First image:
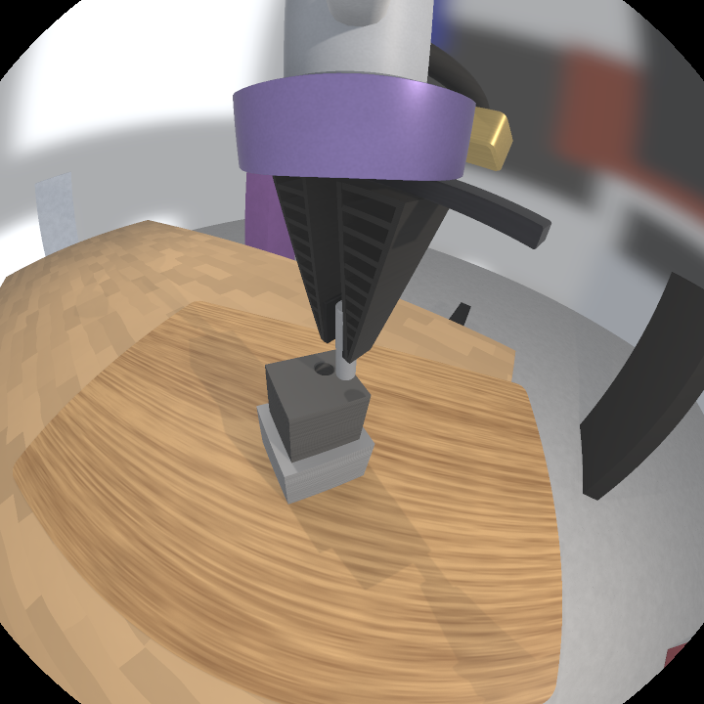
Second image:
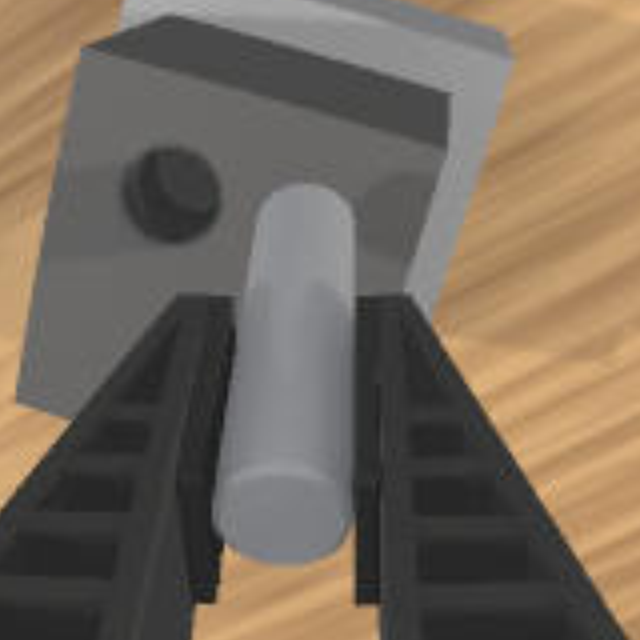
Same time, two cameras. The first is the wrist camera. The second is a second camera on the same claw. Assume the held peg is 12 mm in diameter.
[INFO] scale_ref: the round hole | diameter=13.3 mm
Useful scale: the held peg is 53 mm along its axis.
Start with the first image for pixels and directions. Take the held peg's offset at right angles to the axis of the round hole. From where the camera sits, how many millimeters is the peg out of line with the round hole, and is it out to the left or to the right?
14 mm, to the right
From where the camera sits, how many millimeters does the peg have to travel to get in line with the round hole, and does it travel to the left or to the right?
14 mm, to the left
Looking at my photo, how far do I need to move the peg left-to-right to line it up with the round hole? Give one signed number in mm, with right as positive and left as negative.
-14 mm
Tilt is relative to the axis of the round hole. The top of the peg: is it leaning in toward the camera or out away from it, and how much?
In toward the camera, 12 degrees
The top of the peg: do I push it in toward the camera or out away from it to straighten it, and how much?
Out away from the camera, 12 degrees
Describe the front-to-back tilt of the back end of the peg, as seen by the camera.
Leaning toward the camera
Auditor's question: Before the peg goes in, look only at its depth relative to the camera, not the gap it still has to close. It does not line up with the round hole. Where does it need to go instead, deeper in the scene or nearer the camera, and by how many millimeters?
Deeper in the scene, 14 mm
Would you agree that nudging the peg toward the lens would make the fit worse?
Yes
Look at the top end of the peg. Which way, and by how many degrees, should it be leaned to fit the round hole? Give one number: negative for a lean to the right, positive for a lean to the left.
-5°
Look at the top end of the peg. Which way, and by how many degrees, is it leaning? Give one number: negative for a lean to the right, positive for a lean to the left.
+5°
